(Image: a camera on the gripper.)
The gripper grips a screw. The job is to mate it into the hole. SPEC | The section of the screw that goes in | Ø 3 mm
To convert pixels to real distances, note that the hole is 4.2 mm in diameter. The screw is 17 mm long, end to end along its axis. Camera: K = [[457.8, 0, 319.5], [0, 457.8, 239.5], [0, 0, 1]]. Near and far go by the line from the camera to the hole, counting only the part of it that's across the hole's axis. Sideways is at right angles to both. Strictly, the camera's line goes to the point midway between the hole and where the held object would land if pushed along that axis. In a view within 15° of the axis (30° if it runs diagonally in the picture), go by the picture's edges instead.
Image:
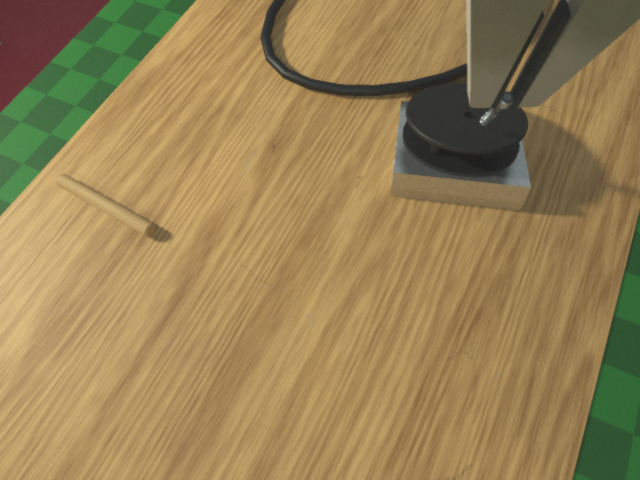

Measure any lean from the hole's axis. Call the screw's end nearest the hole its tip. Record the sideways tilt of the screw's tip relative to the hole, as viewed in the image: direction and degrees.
Left, 15°
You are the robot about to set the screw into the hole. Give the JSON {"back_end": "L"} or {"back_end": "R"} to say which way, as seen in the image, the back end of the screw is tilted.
{"back_end": "R"}
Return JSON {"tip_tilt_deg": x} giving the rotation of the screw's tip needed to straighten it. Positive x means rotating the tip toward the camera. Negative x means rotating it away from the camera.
{"tip_tilt_deg": 28}
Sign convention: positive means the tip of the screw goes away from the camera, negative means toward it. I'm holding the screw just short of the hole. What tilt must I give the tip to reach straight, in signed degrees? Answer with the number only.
-28
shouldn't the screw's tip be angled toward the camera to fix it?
yes
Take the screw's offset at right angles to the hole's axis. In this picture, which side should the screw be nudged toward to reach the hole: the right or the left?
It should be nudged toward the left.
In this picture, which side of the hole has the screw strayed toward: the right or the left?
It has strayed toward the right.
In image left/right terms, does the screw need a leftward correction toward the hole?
Yes
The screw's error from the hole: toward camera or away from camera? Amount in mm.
Toward camera, 10.3 mm.
